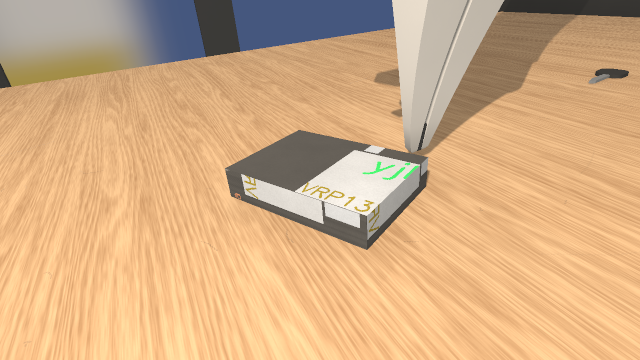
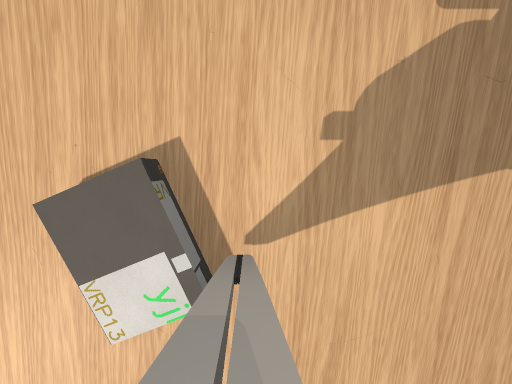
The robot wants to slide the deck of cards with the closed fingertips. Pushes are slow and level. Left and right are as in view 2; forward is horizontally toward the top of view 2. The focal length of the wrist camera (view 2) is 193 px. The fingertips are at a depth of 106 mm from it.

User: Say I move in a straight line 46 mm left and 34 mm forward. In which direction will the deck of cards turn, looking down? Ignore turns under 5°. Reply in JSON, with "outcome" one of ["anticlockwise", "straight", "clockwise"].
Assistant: {"outcome": "anticlockwise"}

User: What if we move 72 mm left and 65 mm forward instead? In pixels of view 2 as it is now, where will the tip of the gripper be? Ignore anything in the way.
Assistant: (97, 135)
